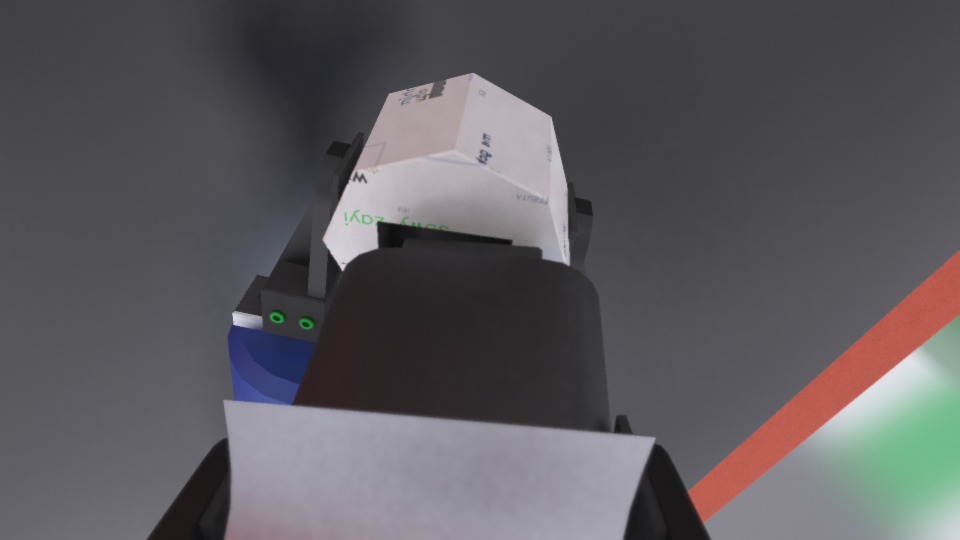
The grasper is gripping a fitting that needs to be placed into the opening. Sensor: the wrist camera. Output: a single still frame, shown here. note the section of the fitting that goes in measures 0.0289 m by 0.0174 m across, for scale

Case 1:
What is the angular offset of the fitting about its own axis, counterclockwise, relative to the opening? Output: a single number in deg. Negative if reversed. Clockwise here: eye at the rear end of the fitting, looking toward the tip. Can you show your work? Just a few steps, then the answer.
Across its tip, its midline runs from (411, 265) to (535, 274)
Matched to the opening, that would run from (411, 262) to (534, 278)
So it's rolled about 4° counterclockwise
Answer: 4
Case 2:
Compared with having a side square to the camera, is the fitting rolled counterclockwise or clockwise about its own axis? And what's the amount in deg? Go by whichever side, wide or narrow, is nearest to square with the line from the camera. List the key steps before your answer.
Across its tip, its midline runs from (411, 265) to (535, 274)
Square to the camera, that would run from (411, 262) to (534, 278)
So it's rolled about 5° counterclockwise
Answer: counterclockwise, 5°
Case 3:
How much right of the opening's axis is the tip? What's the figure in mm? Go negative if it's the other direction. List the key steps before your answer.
Tip at (473, 270), opening at (442, 260)
Gap along the axis ≈ 1.5 mm
Pushed straight in, it lands at (473, 265)
Its miss has a component of 31.5 px right
Scale that way ≈ 4.48 px/mm
Offset = 31.5 / 4.48 = 7.0 mm
Answer: 7.0
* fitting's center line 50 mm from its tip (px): (443, 491)
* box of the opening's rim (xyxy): [376, 220, 513, 296]
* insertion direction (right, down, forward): [0.10, -0.70, 0.71]
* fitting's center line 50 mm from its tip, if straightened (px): (439, 491)
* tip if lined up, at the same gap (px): (441, 264)
